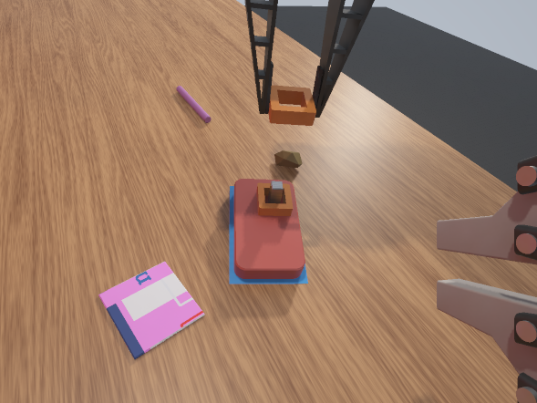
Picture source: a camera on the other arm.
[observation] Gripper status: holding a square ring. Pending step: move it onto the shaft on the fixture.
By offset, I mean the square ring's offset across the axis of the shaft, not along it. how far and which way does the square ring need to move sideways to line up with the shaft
1.4 mm right

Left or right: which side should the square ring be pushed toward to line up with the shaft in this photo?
right

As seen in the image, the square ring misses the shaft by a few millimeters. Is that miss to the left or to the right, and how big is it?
To the left, 1.4 mm
